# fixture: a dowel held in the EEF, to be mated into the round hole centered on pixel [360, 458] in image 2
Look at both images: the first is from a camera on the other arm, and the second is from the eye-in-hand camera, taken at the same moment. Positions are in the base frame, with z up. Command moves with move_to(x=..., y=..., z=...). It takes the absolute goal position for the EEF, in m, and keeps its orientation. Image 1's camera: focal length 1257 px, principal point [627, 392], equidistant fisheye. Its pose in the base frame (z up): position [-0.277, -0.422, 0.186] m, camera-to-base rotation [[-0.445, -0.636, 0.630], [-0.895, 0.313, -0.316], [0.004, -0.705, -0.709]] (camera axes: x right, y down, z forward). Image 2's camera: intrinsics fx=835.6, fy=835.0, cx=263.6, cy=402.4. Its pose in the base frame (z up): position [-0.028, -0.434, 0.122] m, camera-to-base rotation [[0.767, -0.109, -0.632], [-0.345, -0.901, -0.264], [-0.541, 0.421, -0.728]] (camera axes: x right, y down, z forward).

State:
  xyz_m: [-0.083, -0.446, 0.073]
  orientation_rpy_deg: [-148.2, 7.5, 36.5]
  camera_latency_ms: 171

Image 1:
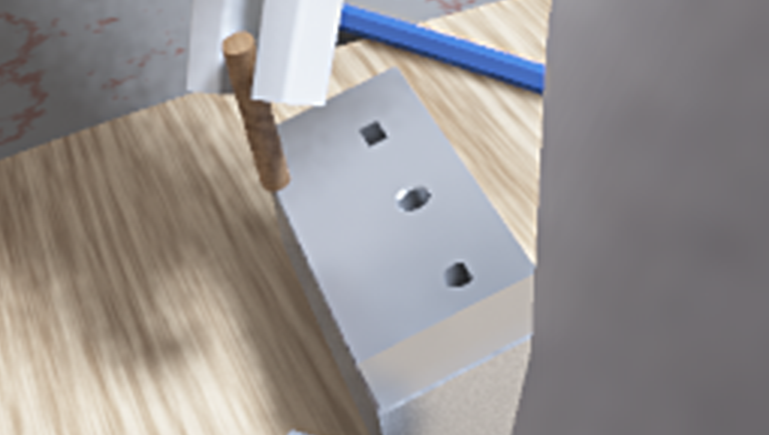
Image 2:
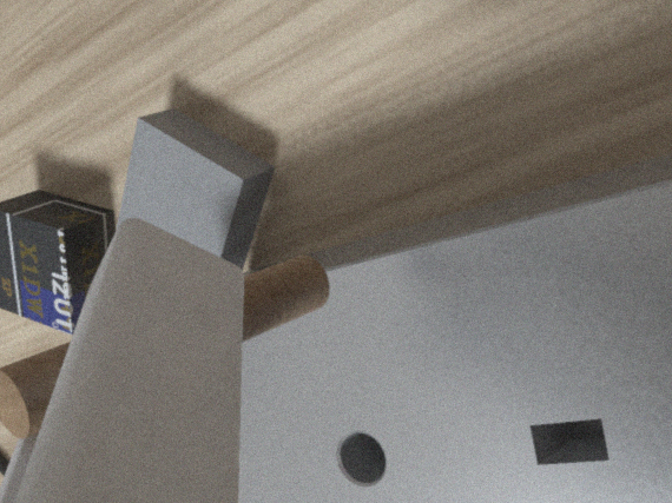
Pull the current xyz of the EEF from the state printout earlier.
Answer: [-0.083, -0.446, 0.073]
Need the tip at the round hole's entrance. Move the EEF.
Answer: move_to(x=-0.090, y=-0.470, z=0.065)
